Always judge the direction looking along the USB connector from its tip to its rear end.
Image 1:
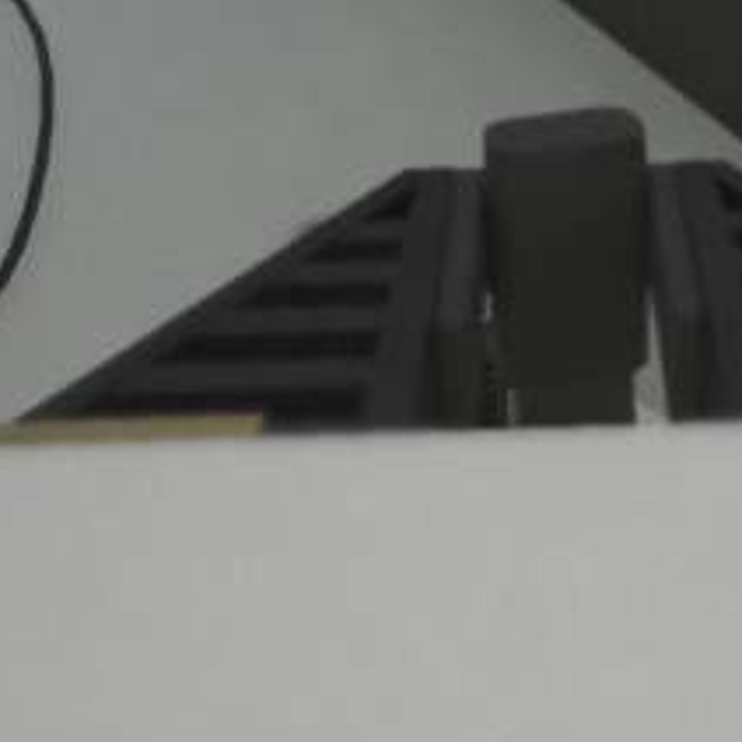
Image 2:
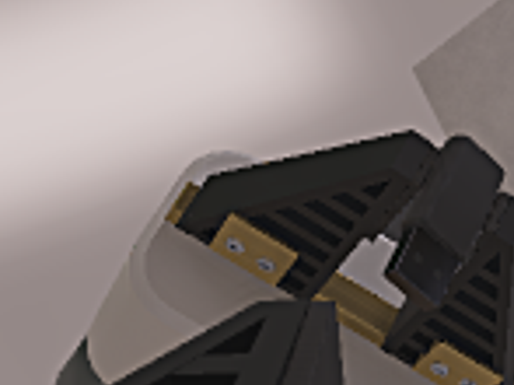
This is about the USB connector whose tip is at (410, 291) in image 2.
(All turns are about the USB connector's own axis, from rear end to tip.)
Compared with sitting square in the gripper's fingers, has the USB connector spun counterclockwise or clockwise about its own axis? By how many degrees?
15 degrees clockwise
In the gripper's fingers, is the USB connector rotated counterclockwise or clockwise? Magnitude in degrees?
15 degrees clockwise
